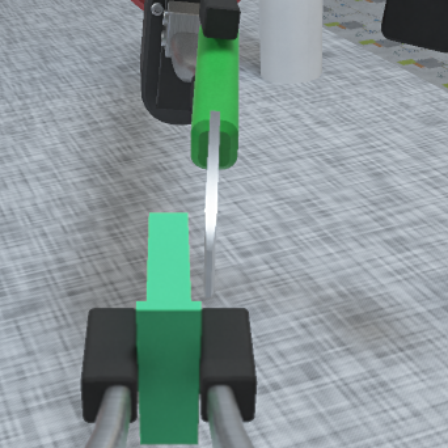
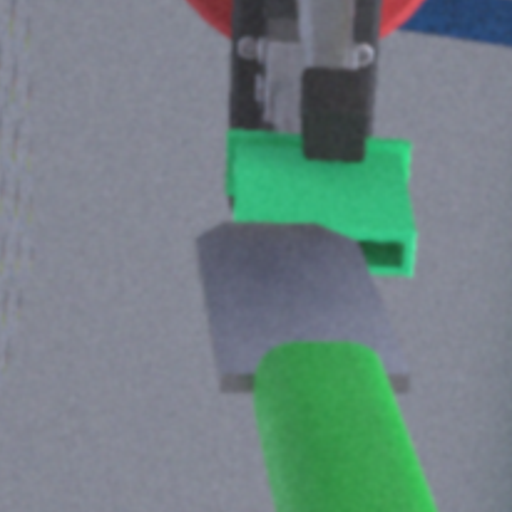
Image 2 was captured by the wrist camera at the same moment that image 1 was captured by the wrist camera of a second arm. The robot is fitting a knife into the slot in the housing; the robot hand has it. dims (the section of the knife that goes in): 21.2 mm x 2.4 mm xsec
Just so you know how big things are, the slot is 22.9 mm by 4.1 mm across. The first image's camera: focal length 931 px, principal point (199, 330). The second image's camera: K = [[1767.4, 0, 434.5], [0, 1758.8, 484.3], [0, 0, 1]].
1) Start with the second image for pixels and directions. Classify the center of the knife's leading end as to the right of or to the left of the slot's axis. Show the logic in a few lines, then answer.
Leading end at (270, 226), slot at (324, 251)
Gap along the axis ≈ 11.1 mm
Pushed straight in, it lands at (269, 194)
Its miss has a component of 51.8 px left
Scale that way ≈ 7.06 px/mm
Offset = 51.8 / 7.06 = 7.3 mm
So: Left
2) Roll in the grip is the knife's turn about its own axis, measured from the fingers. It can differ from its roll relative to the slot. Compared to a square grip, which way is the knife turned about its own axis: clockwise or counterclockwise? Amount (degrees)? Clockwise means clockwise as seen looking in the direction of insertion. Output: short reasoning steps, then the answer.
Across its leading end, its midline runs from (224, 225) to (315, 226)
Square in the fingers, that would run from (224, 229) to (315, 222)
So it's rolled about 5° clockwise
So: Clockwise, 5°
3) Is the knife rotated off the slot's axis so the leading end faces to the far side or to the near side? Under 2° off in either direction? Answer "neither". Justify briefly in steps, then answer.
If it were straight, the knife would be seen about 24° from end-on
It's seen about 21° from end-on
Its rear end leans 24 - 21 = 3° to the near side, so its leading end points to the far side
So: Far side
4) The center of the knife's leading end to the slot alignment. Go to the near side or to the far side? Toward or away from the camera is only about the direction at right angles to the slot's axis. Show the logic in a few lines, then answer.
The second image: leading end at (270, 226), slot at (324, 251)
The first image: leading end at (208, 274), slot at (168, 270)
Let g be the gap along the axis, d the offset away from the second image's camera, and s the offset to the right in the second image
s ≈ -7.3 mm
In the second image it looks -4.0 mm out along the axis: 0.42 g + 0.91 d + 0.03 s = -4.0
In the first image it looks -0.8 mm out along the axis: 0.55 g + 0.08 d + 0.83 s = -0.8
Solving: g = 10.9 mm, d = -9.2 mm
So: Far side
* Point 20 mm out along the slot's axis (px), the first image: (168, 218)
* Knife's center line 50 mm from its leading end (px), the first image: (214, 149)
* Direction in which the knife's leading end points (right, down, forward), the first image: [-0.03, 0.67, -0.74]
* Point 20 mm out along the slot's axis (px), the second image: (329, 313)
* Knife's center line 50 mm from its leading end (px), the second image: (316, 383)
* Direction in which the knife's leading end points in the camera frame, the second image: [-0.18, -0.48, 0.86]
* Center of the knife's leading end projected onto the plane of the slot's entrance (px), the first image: (210, 305)
